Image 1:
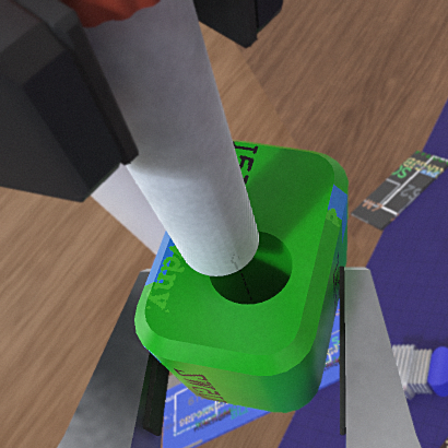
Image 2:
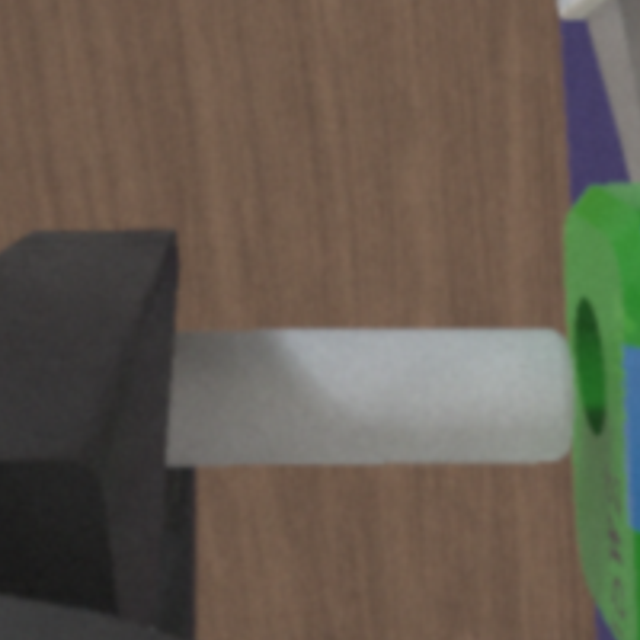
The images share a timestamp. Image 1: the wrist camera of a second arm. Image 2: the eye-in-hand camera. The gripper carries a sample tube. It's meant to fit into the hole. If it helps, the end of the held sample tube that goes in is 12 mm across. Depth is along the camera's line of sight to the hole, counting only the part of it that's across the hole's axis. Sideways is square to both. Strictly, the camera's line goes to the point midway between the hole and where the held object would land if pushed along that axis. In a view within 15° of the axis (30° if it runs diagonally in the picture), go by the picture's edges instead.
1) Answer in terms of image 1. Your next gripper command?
Tilt the sample tube's rear end 4 deg away from the camera, pivoting on its tip. Move the sample tube 0.0030 m right and 0.0035 m toward the camera. Then guide it straight in.

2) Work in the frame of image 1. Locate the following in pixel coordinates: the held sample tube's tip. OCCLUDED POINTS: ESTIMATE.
(220, 243)

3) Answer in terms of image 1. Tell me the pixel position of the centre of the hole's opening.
(250, 266)

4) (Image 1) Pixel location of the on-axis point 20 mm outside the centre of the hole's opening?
(224, 187)

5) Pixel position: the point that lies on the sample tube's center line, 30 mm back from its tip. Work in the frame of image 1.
(157, 101)

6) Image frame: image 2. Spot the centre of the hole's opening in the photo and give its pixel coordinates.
(589, 365)

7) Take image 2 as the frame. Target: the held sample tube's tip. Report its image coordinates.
(562, 394)

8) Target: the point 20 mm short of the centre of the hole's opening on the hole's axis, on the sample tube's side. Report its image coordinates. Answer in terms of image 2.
(382, 381)

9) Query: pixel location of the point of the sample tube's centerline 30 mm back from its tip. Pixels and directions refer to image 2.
(237, 396)

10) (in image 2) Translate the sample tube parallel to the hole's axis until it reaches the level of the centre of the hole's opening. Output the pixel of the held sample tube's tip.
(601, 391)

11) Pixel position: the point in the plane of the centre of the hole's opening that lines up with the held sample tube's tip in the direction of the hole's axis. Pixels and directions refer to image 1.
(225, 255)
